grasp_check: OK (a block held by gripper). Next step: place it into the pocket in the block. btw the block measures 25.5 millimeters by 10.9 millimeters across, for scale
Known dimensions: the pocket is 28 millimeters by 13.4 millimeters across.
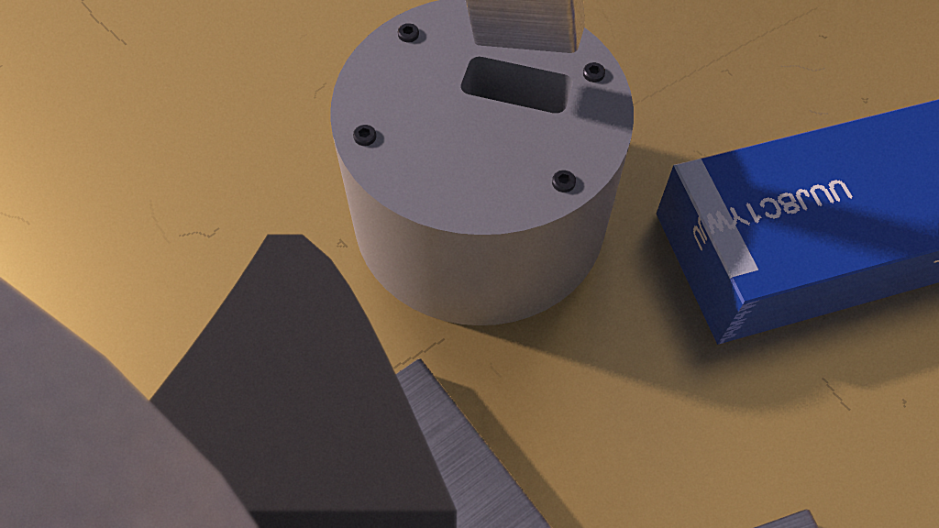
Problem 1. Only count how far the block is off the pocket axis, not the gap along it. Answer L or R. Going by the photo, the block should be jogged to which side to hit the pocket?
L
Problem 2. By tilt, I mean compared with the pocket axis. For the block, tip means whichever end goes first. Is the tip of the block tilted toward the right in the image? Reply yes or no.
yes
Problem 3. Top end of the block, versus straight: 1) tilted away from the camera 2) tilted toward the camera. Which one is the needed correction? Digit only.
2
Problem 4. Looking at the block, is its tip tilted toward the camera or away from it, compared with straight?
toward
